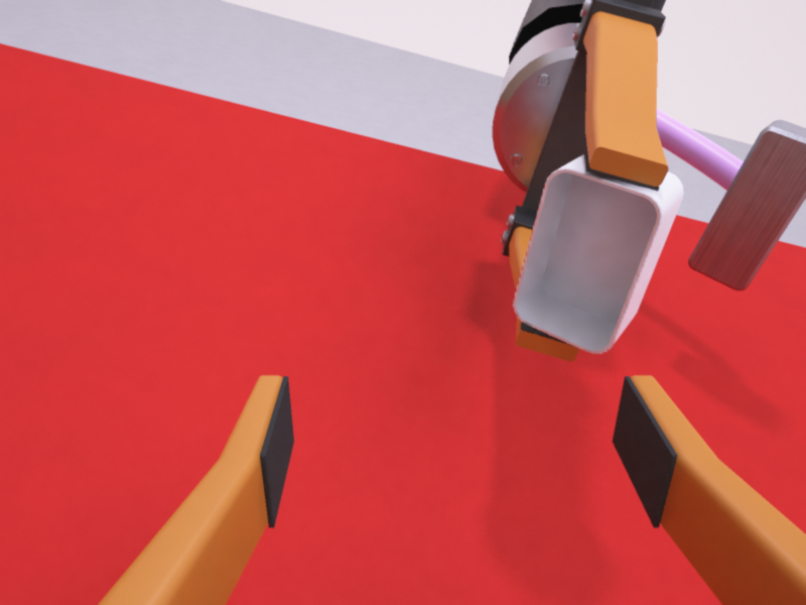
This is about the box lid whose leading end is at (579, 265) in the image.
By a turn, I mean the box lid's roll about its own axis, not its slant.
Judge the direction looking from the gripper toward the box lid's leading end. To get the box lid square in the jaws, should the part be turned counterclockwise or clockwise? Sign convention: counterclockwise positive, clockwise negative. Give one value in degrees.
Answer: 5
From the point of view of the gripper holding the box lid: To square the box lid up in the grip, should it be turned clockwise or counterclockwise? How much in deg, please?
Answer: Counterclockwise, 5°
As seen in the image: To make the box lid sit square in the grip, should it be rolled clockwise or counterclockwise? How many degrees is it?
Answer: Clockwise, 5°
